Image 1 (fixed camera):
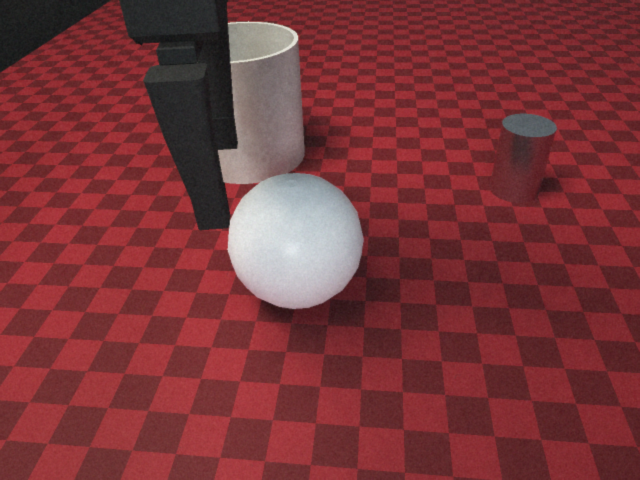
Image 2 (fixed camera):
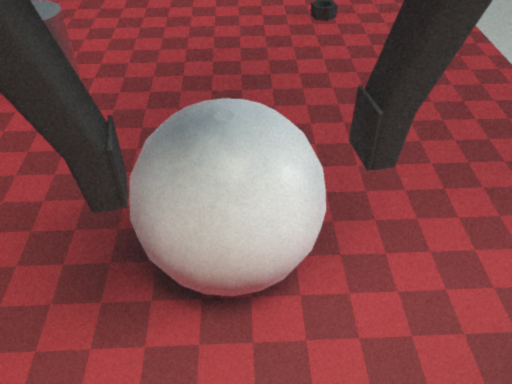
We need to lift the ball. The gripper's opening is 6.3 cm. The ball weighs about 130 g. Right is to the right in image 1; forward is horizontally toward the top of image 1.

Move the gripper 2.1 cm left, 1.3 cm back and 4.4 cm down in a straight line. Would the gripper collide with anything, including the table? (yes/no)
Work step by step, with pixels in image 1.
Path of the gripper's tip: (220, 180) to (189, 264)
Height above the table: 7.9 cm to 3.5 cm
Nothing is in the way.
Answer: no
